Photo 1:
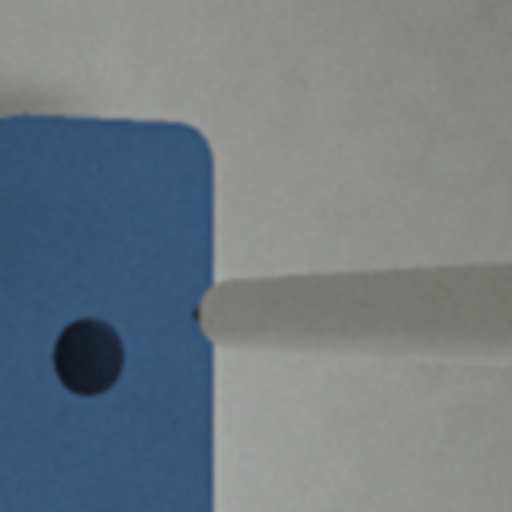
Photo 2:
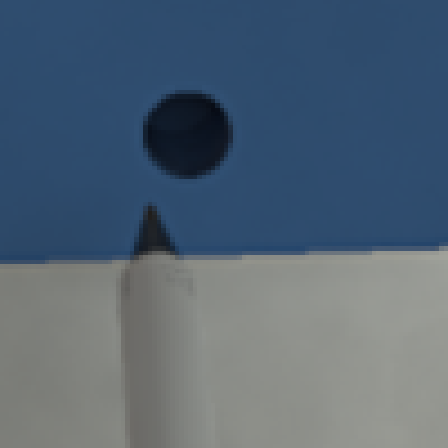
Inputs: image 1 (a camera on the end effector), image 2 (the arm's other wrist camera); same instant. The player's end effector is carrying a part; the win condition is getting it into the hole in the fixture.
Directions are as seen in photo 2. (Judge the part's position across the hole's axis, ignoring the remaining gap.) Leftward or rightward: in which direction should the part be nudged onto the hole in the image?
Rightward
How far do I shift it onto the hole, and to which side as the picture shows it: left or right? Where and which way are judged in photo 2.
5.6 mm to the right
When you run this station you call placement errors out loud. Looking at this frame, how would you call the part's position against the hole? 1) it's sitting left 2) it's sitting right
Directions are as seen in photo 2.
1
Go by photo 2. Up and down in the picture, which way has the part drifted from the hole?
Down
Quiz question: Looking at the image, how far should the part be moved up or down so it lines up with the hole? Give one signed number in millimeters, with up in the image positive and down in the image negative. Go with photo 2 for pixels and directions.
+1.3 mm
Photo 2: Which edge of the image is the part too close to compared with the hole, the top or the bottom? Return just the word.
bottom
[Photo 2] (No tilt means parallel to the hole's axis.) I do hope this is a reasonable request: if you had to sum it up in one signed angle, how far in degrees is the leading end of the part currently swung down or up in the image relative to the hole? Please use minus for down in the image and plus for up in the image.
+15°
